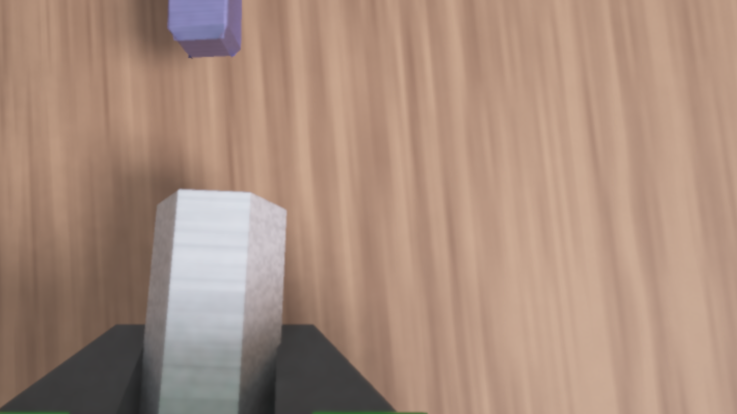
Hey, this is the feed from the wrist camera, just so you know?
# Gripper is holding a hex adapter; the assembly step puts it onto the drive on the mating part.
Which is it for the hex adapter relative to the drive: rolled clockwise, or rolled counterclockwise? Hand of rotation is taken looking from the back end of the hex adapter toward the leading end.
Clockwise

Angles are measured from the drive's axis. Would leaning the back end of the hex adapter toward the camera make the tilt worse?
Yes

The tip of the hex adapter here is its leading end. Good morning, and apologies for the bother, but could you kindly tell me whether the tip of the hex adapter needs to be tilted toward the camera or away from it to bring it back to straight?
Toward

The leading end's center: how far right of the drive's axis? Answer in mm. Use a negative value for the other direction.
4.1

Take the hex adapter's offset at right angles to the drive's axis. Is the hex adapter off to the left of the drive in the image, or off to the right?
It's off to the right.

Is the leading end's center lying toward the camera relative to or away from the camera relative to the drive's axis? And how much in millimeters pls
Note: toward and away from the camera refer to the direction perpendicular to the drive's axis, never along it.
Toward, 4.9 mm

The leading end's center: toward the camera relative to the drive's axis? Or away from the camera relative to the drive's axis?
Toward

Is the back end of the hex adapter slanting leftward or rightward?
It slants leftward.
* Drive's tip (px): [205, 48]
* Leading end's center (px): [221, 206]
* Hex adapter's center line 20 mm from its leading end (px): [214, 308]
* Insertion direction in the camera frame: [0.01, -1.00, 0.07]
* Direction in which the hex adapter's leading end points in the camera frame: [0.04, -0.98, 0.21]
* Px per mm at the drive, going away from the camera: 2.0
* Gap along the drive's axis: 33.9 mm
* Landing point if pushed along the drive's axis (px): [225, 39]
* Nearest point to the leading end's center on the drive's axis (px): [201, 208]
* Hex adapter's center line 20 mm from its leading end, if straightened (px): [219, 308]
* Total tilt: 8 degrees
